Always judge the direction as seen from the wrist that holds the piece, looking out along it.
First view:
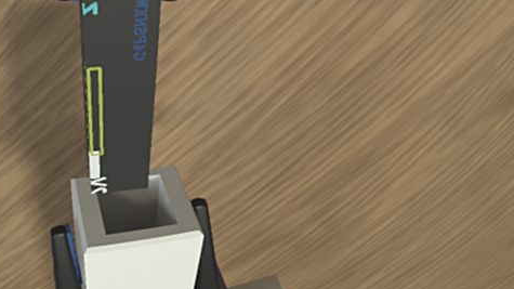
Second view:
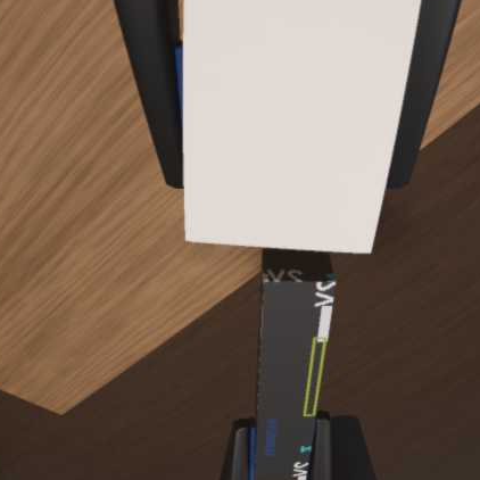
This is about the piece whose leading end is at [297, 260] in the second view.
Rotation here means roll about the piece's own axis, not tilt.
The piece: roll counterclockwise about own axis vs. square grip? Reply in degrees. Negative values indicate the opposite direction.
+8

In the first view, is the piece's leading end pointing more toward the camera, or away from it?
Away
